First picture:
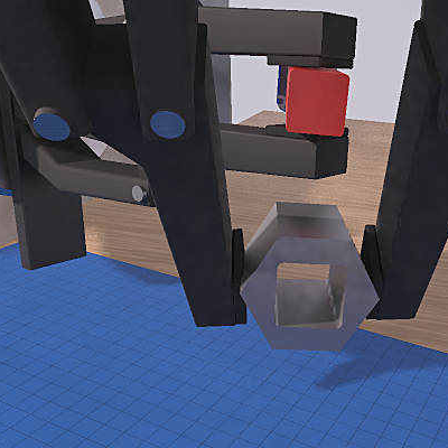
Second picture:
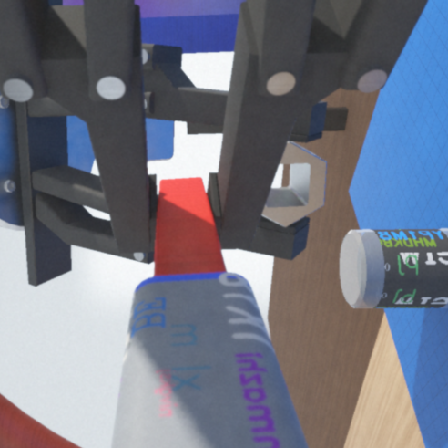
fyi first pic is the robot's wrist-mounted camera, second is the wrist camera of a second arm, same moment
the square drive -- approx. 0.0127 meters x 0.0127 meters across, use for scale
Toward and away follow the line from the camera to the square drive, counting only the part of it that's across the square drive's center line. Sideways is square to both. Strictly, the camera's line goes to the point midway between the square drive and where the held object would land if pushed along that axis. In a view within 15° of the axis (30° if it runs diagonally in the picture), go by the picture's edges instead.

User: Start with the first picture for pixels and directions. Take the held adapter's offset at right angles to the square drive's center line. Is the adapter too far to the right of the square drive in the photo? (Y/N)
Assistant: N

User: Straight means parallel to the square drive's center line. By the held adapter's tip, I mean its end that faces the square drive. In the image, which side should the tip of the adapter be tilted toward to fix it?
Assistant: Right

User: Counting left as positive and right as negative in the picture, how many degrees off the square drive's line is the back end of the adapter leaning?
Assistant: -2°

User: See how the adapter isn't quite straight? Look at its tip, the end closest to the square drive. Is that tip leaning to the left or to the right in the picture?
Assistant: Left

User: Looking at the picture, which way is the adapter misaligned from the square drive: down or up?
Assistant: Down

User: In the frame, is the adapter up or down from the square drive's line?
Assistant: It's down from the line in the frame.

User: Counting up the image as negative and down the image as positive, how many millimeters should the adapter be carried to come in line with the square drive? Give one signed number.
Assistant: -32 mm
